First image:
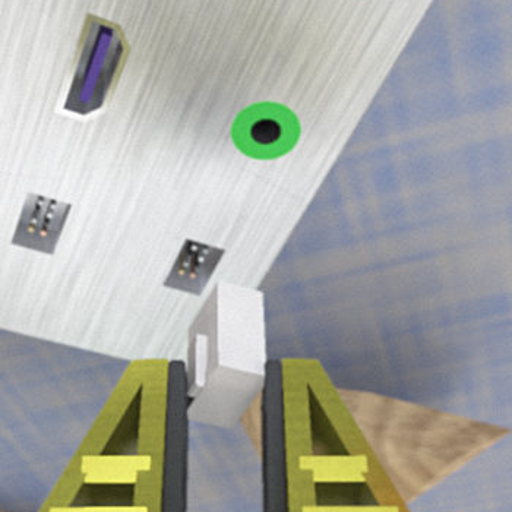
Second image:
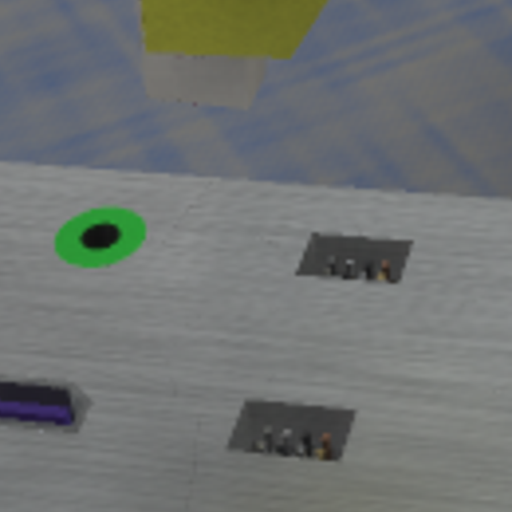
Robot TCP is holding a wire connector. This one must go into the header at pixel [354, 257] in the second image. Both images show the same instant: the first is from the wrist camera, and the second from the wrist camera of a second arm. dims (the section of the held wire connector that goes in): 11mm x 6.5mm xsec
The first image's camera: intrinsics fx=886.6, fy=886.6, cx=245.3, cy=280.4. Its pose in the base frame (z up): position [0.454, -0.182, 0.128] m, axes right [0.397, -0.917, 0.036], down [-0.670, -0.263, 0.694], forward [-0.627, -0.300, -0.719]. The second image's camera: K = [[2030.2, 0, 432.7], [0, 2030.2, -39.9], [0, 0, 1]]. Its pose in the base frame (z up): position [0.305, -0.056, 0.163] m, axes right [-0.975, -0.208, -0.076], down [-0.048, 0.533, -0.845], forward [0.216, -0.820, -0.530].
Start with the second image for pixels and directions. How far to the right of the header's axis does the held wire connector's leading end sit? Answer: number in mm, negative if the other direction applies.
-12.9

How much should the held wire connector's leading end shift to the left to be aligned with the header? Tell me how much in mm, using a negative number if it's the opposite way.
-12.9

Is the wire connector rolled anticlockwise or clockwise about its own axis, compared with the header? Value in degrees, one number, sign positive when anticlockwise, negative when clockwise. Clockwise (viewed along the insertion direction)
-0.2

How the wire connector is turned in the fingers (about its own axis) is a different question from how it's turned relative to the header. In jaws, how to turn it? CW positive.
-22.7°

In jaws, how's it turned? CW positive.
+22.7°

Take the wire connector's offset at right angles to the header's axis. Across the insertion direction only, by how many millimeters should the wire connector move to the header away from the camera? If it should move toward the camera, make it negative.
-4.4 mm

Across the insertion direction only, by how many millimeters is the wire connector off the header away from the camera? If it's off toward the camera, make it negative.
+4.4 mm
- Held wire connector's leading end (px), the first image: (224, 309)
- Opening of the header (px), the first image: (193, 268)
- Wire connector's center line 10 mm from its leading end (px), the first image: (224, 367)
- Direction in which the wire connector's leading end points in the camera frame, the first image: [-0.02, -0.74, 0.68]
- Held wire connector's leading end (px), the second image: (206, 87)
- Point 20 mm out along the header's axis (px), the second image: (336, 109)
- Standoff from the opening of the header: 22.1 mm
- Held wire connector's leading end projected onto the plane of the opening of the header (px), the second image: (234, 250)
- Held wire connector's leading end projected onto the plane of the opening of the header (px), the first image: (221, 208)
